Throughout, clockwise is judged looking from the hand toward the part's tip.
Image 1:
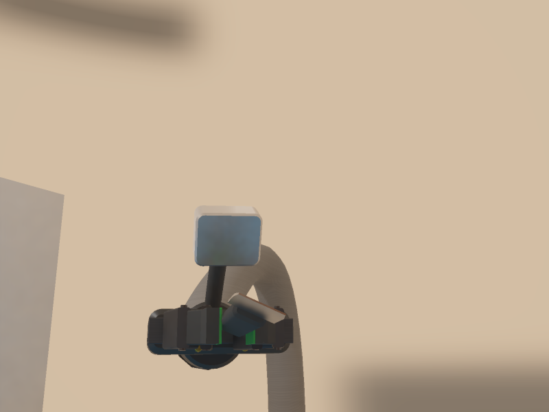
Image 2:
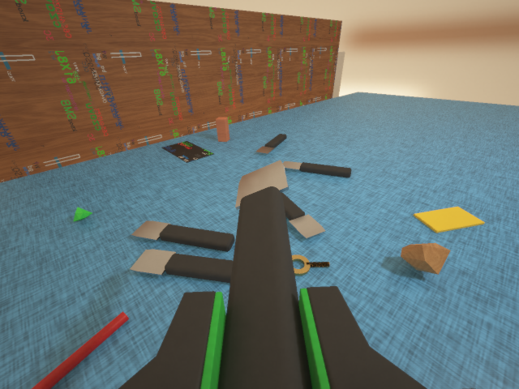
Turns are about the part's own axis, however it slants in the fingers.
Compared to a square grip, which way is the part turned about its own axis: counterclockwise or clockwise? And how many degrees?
counterclockwise, 24°
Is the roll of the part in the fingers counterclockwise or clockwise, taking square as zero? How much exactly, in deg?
counterclockwise, 24°
